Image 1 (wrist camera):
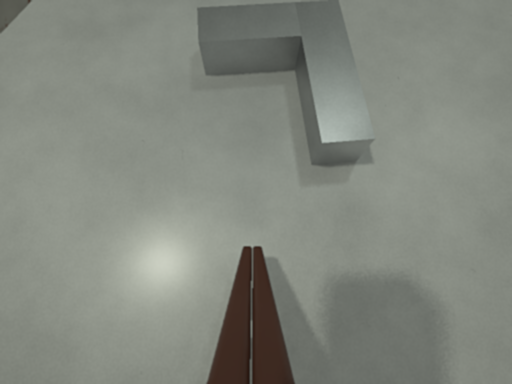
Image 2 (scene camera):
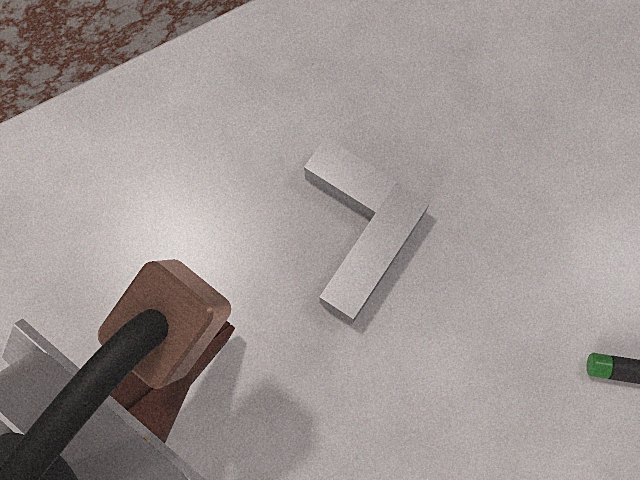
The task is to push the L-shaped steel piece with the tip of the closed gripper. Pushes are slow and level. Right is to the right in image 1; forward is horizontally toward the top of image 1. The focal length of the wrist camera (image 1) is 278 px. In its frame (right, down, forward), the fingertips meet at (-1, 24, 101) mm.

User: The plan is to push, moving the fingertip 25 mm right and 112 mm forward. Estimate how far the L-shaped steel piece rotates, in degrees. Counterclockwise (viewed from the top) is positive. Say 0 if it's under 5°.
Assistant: 0
